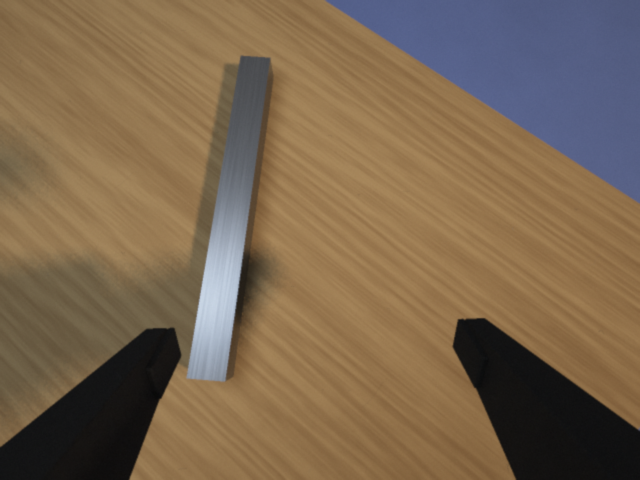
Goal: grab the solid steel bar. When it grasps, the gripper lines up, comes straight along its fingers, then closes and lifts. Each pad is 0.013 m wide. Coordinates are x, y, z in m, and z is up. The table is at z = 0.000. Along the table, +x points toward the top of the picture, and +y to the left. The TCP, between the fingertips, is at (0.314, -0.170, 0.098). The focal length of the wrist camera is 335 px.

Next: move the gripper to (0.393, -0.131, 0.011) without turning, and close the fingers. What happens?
It's held firmly, and lifts cleanly.

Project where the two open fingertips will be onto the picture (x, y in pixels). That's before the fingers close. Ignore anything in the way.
(184, 209) and (330, 205)

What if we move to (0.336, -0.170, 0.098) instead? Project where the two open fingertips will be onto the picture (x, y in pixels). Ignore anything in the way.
(185, 277) and (448, 269)

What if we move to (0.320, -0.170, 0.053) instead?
(217, 323) and (416, 317)

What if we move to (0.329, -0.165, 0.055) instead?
(206, 304) and (405, 298)

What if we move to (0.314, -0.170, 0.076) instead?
(200, 339) and (433, 331)

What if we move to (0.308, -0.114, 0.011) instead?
(140, 345) and (302, 340)

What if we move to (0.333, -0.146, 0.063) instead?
(160, 294) and (367, 288)

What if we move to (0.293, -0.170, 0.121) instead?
(135, 425) and (496, 412)

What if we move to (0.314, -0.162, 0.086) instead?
(169, 340) and (420, 332)
